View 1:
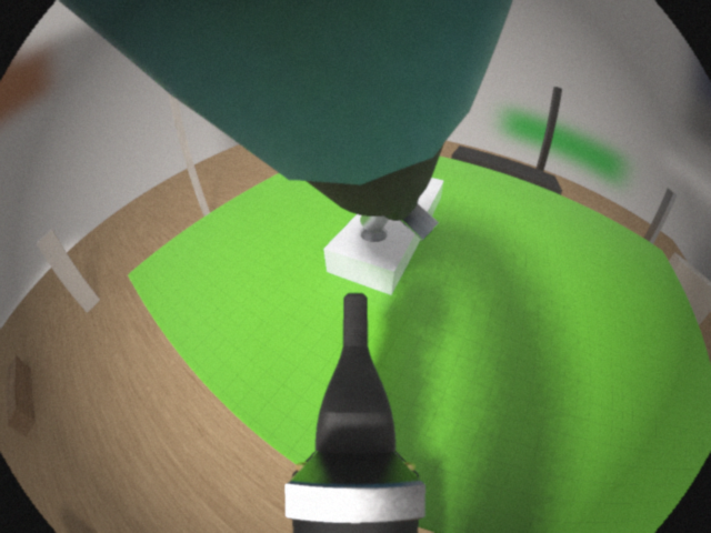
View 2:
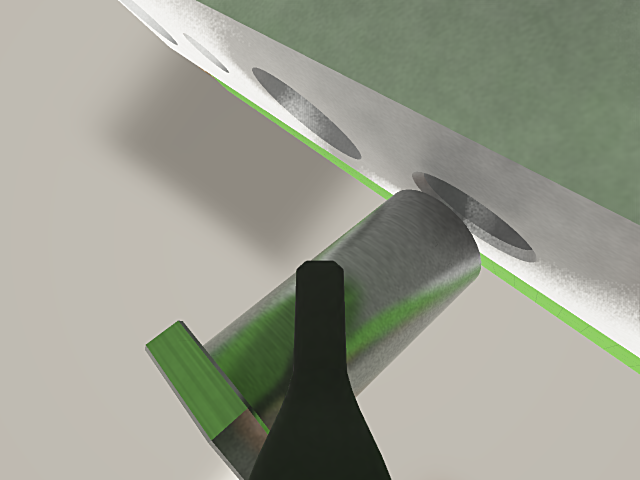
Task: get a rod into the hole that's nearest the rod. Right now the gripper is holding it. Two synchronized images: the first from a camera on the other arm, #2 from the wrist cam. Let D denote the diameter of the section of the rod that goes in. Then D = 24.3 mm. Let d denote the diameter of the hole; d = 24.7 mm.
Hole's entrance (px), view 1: [373, 233]
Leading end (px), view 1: [371, 223]
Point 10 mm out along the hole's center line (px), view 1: [374, 224]
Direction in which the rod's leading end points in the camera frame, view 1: [-0.38, 0.50, 0.78]
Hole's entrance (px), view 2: [470, 217]
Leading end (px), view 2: [430, 238]
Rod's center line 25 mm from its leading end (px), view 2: [345, 313]
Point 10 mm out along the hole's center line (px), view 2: [437, 257]
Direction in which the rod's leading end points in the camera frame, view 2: [0.74, -0.57, 0.36]
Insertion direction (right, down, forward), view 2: [0.62, -0.79, -0.05]
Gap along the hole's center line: 7 mm
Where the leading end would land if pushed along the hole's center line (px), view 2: [452, 212]
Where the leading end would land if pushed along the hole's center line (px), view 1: [371, 229]
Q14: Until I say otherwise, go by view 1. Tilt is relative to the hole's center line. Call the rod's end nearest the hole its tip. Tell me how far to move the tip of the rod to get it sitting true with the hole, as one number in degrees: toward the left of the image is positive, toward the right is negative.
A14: -24°
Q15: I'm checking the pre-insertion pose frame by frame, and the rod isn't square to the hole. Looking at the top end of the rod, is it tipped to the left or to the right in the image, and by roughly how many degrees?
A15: To the right, about 24°
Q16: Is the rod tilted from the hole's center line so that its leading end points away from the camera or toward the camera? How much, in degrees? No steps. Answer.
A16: 13° away
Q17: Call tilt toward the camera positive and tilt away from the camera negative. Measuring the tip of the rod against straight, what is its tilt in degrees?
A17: -13°
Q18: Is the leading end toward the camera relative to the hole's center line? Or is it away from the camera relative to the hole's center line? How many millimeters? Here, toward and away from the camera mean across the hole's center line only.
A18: 7 mm away
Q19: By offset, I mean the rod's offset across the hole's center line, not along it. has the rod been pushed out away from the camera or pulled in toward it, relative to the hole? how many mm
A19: pushed out away from the camera, 7 mm
